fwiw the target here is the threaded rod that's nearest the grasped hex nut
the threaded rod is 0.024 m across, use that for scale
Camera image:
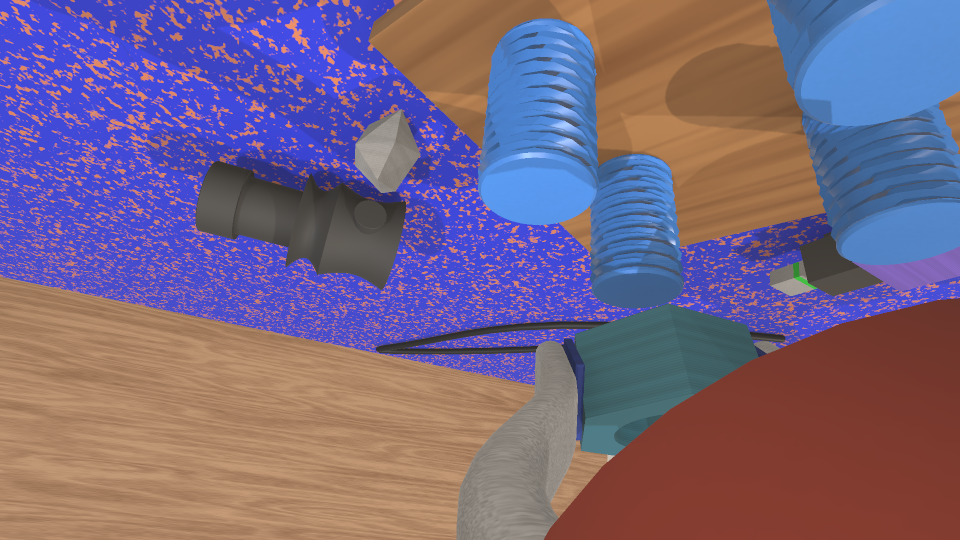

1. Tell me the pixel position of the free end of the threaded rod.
(636, 291)

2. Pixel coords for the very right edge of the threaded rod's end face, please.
(680, 289)

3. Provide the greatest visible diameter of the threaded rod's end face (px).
87

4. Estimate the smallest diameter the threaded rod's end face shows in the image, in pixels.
35

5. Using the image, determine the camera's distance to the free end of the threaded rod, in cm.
13.6 cm

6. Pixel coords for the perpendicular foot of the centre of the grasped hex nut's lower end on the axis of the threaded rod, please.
(639, 349)

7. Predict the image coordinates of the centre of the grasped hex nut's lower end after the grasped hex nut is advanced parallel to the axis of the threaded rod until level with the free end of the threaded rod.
(647, 293)

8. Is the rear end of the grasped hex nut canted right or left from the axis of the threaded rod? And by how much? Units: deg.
8° right

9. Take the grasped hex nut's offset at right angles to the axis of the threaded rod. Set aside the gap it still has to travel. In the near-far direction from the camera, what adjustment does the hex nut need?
Move it nearer the camera.

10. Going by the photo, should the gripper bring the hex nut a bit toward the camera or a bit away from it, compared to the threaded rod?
A bit toward the camera, 1 mm.

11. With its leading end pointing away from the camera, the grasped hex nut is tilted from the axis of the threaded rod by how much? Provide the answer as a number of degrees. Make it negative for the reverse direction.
8

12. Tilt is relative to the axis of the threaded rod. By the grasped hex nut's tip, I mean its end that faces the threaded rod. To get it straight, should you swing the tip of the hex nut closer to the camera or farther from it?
closer

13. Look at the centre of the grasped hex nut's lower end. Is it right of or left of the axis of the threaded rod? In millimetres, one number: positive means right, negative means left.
3

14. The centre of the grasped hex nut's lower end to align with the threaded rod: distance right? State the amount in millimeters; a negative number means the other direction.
-3
